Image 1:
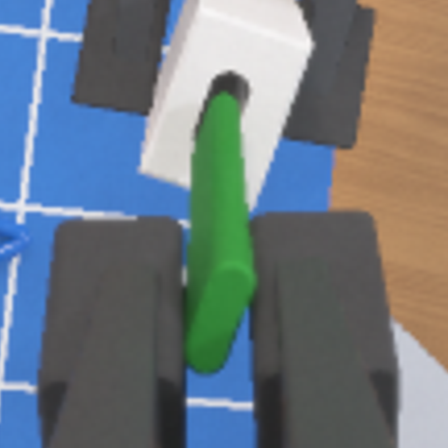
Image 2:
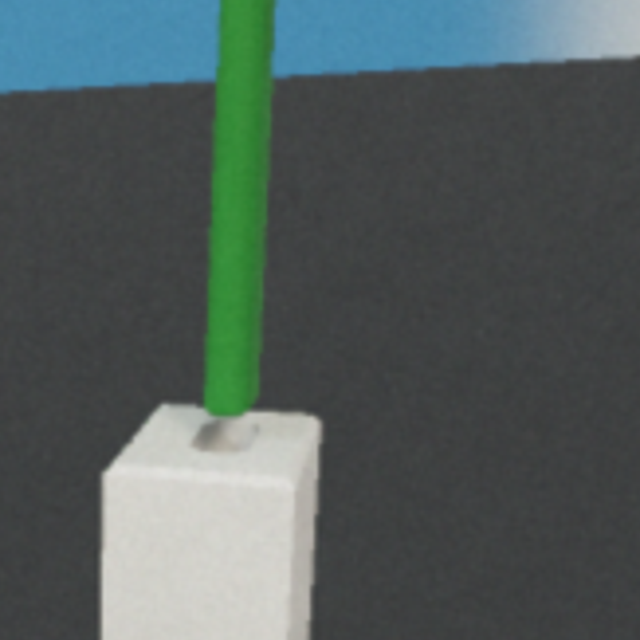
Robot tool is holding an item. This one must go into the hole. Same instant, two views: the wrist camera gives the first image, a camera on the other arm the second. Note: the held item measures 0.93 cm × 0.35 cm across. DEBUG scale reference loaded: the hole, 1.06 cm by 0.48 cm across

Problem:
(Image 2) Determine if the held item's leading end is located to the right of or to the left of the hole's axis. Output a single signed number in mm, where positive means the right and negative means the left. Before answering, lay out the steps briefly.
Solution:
Tip at [231, 406], hole at [226, 436]
Gap along the axis ≈ 2.1 mm
Pushed straight in, it lands at [230, 431]
Its miss has a component of 4.4 px to the right
Scale that way ≈ 12.55 px/mm
Offset = 4.4 / 12.55 = 0.4 mm
Answer: 0.4
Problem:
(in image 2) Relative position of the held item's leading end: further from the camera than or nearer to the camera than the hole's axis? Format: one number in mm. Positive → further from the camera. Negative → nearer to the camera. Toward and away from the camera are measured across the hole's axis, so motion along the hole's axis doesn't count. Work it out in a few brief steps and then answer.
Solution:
Image 2: tip at [231, 406], hole at [226, 436]
Image 1: tip at [215, 131], hole at [221, 115]
Let g be the gap along the axis, d the offset away from image 2's camera, and s the offset to the right in image 2
s ≈ 0.3 mm
In image 2 it looks 2.4 mm out along the axis: 0.97 g + 0.25 d = 2.4
In image 1 it looks 1.9 mm out along the axis: 0.21 g + 0.95 d - 0.23 s = 1.9
Solving: g = 2.1 mm, d = 1.6 mm
Answer: 1.6
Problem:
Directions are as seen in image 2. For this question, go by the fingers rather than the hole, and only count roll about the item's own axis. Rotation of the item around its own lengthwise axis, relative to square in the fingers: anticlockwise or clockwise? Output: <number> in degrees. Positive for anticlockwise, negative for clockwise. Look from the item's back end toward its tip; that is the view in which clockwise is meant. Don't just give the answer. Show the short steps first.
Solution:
Across its tip, its midline runs from [210, 404] to [253, 407]
Square in the fingers, that would run from [210, 406] to [252, 405]
So it's rolled about 21° clockwise
Answer: -21
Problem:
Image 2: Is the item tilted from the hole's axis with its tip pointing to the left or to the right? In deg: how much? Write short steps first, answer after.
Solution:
Tip at [231, 406]
20 mm back along its center line: [242, 152]
If it were straight, that would be at [242, 152]
The difference has a component of 0.0 px to the right
At about 13.03 px/mm, that's 0.0 / 13.03 = 0.0 mm
Its back end leans asin(0.0 / 20) = 0° that way
Answer: 0°
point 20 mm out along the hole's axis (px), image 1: [222, 156]
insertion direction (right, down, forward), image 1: [-0.04, -0.10, 0.99]
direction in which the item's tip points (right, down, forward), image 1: [-0.04, -0.10, 0.99]
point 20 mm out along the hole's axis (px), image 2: [236, 182]
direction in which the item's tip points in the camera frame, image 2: [-0.04, 0.97, 0.24]
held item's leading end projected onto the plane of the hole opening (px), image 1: [215, 127]
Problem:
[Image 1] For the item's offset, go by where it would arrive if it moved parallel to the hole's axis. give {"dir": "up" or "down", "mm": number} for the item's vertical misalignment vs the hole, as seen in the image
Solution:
{"dir": "down", "mm": 1.5}
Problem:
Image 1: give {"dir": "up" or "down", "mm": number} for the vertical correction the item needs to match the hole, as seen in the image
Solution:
{"dir": "up", "mm": 1.5}
